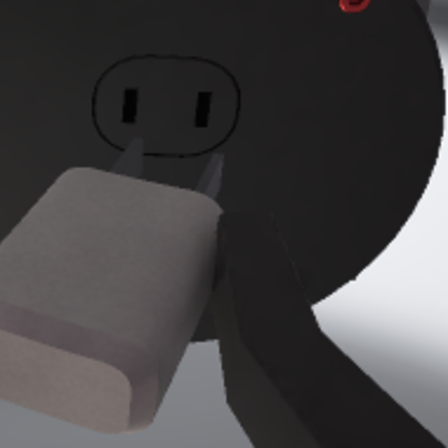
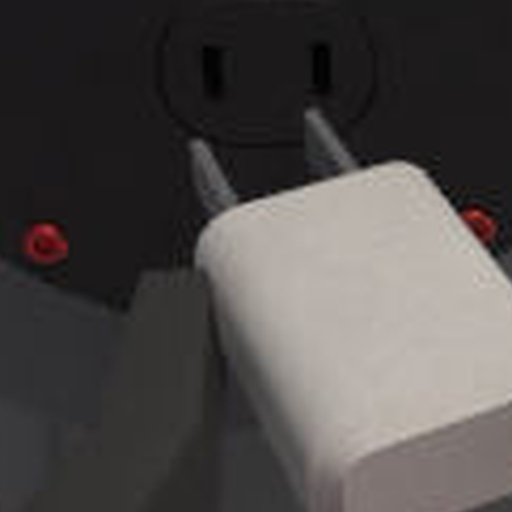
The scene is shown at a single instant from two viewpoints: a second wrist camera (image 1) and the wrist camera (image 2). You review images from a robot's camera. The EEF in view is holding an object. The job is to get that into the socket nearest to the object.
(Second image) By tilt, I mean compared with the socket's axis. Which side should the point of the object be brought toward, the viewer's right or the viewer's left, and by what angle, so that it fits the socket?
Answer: The viewer's right, 20.3°
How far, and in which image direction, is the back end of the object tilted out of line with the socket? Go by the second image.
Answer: 20.3° to the right
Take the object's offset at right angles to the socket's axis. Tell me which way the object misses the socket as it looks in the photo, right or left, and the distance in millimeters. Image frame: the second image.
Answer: Left, 1.1 millimeters
